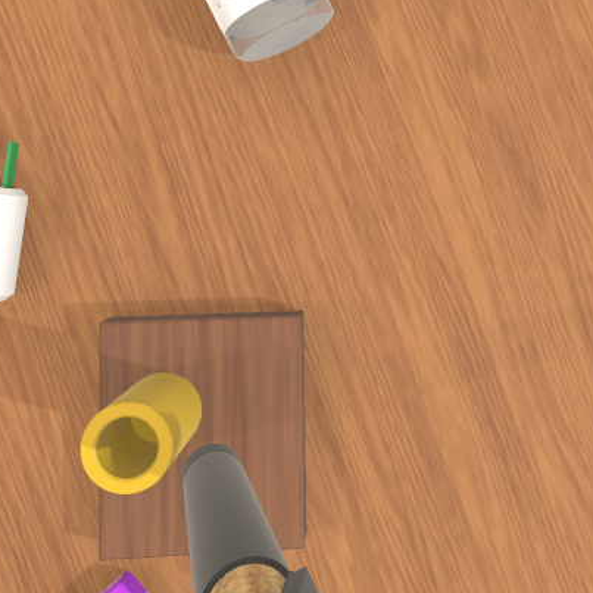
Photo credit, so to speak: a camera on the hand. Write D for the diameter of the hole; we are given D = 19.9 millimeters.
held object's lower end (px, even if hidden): (212, 472)
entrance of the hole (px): (126, 448)
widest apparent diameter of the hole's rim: 64 px
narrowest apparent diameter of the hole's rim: 60 px
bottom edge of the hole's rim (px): (125, 479)
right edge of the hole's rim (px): (157, 447)
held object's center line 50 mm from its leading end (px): (223, 514)
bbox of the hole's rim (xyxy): [95, 417, 157, 479]
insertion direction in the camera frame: [-0.08, 0.06, 0.99]
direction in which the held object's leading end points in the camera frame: [-0.32, 0.16, 0.94]
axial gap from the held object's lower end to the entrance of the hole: 9 mm
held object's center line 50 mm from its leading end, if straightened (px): (174, 539)
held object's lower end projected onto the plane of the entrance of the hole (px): (217, 463)

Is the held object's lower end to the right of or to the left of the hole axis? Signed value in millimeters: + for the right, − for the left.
+29

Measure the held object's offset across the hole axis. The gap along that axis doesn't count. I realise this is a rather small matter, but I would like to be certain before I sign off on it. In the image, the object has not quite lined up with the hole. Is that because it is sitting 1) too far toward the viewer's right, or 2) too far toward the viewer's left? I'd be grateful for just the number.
1

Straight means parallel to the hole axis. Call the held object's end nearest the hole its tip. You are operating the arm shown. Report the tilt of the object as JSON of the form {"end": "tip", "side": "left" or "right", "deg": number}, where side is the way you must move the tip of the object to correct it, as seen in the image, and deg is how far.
{"end": "tip", "side": "right", "deg": 14}

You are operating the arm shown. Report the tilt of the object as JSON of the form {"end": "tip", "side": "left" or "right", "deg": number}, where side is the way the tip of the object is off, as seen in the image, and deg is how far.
{"end": "tip", "side": "left", "deg": 14}

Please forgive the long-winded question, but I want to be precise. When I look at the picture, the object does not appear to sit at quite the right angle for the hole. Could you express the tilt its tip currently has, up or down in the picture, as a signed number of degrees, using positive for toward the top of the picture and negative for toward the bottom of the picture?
-6°

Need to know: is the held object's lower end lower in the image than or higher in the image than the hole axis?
lower
